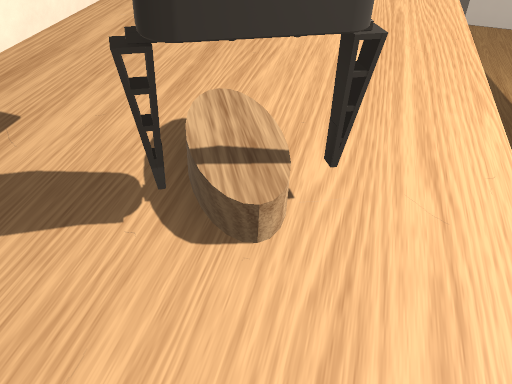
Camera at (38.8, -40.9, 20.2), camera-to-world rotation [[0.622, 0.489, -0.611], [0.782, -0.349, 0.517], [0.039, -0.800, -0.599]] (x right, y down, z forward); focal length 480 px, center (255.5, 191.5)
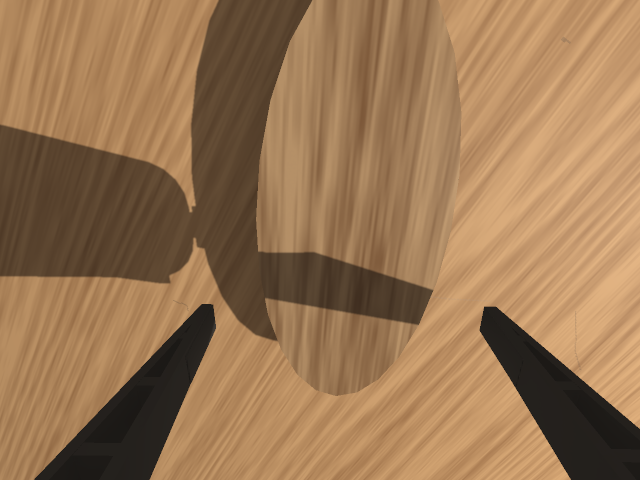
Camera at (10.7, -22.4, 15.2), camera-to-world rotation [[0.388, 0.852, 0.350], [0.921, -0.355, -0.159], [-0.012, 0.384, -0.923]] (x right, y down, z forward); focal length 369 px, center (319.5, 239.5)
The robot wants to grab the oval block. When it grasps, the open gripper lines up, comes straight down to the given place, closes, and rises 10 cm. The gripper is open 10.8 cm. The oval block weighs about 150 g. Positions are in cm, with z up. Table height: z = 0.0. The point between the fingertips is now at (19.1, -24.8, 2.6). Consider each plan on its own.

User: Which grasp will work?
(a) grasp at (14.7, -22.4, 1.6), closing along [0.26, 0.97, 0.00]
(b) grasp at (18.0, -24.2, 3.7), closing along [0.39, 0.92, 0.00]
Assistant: (a)

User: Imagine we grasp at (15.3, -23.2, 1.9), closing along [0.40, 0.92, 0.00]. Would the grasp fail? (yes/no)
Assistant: no

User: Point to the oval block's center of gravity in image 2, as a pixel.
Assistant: (350, 212)

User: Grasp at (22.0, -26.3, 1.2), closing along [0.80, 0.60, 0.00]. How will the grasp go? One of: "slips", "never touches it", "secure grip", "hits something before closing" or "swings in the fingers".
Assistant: slips

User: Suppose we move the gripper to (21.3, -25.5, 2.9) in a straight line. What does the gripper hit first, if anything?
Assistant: Nothing

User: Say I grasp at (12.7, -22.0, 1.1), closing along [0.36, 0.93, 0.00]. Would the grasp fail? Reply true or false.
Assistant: false

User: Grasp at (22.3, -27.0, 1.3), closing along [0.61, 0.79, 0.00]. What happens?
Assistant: A finger catches its edge, and pushes it aside.

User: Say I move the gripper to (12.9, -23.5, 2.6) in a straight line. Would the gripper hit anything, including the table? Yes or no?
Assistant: No

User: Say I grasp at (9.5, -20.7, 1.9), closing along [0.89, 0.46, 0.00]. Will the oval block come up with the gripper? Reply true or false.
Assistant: false

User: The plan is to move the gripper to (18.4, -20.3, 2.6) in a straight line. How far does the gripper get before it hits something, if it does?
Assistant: About 2.5 cm

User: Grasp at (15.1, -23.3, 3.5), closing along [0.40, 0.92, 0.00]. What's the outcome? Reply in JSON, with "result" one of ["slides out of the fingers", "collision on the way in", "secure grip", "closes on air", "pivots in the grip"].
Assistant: {"result": "closes on air"}

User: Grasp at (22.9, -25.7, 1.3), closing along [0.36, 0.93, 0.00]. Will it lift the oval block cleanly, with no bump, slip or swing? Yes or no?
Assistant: No

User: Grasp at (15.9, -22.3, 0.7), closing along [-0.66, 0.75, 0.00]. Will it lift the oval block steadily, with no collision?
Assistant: No

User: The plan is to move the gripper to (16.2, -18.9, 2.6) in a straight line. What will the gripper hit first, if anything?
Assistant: The oval block
